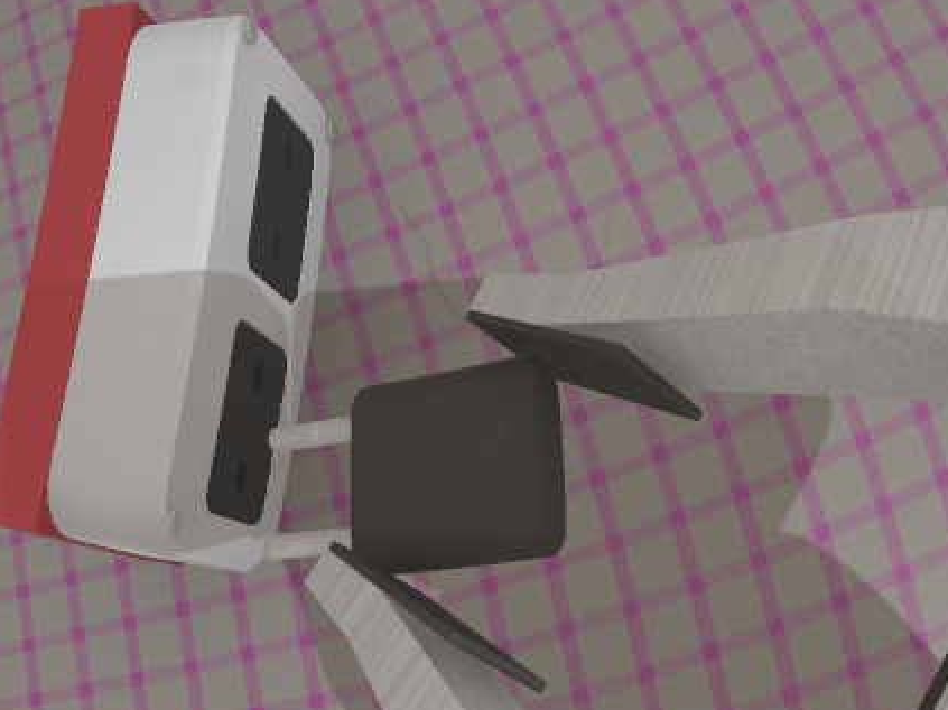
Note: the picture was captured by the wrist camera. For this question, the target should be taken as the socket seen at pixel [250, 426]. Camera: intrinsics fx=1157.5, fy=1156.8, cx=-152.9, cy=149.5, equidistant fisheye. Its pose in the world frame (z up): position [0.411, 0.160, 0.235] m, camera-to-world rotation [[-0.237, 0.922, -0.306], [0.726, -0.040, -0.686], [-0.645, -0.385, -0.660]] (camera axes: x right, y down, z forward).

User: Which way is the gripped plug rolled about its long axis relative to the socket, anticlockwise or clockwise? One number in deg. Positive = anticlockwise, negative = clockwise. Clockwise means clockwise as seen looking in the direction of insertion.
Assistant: -1

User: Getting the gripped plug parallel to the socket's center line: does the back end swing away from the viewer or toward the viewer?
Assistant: away

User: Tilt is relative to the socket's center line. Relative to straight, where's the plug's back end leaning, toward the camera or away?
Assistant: It's leaning toward the camera.

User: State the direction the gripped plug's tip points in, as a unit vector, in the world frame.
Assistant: [0.19, -0.97, -0.14]

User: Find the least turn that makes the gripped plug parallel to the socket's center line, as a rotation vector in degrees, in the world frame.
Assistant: [-8, 0, -11]

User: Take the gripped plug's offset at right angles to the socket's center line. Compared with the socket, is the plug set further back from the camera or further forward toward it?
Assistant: Further forward

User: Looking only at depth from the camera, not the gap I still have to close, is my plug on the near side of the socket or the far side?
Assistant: It's on the near side.

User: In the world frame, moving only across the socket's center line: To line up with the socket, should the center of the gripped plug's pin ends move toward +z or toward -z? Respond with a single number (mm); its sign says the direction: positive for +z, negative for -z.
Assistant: -12.7

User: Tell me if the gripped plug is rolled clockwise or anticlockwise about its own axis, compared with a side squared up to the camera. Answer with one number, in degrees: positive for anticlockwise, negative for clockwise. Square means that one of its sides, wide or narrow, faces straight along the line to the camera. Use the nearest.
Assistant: -12

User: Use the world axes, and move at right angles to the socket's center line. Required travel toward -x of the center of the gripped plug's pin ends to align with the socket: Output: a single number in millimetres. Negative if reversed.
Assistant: 13.6

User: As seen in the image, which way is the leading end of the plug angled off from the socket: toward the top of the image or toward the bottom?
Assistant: bottom

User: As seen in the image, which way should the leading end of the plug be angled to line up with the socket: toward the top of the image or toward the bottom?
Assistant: top

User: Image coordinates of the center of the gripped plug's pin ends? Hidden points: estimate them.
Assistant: (272, 493)

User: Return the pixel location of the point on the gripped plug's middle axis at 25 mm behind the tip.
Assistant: (403, 476)

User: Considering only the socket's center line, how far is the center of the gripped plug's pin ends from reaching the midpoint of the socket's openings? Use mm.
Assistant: 11.8 mm
